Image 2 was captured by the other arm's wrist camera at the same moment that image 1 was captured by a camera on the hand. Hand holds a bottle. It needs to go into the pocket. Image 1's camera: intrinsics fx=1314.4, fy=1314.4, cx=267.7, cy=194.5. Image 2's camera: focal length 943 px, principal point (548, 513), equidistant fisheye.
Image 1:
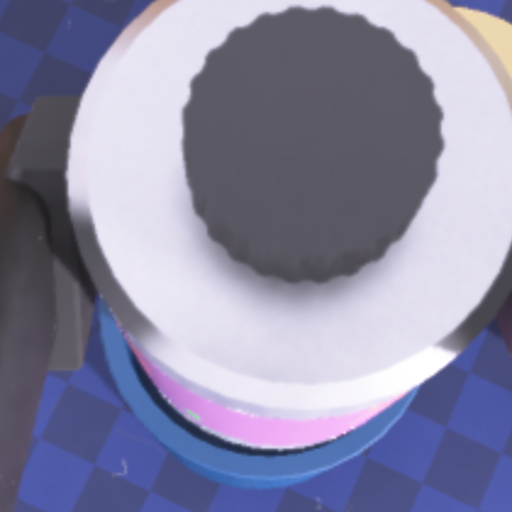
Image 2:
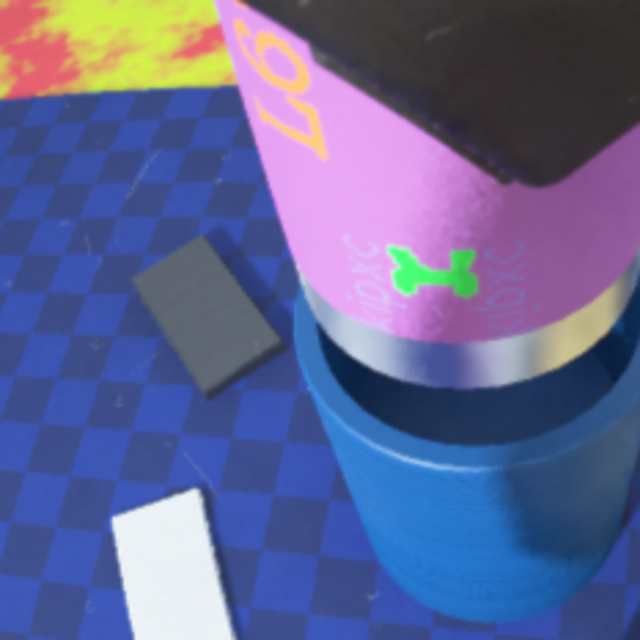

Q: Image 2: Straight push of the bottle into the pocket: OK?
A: No. Move the bottle 1.1 mm away from the camera. Then guide it straight in.
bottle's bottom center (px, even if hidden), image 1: (277, 300)
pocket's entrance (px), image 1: (268, 306)
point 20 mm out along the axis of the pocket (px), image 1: (272, 284)
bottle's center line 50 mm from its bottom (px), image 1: (291, 230)
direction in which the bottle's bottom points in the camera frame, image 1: [-0.03, 0.24, 0.97]
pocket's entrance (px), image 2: (479, 300)
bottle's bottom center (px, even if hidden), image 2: (470, 252)
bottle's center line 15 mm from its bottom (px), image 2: (464, 174)
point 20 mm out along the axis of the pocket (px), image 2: (473, 208)
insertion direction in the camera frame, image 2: [-0.02, 0.39, 0.92]
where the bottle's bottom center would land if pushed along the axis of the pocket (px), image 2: (474, 306)
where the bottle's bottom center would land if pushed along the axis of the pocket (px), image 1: (274, 312)
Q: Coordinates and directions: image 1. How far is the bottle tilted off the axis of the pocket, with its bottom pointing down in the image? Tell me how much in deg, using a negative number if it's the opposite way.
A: 0
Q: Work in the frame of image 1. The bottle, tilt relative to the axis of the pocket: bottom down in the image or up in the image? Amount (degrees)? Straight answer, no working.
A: 0 deg
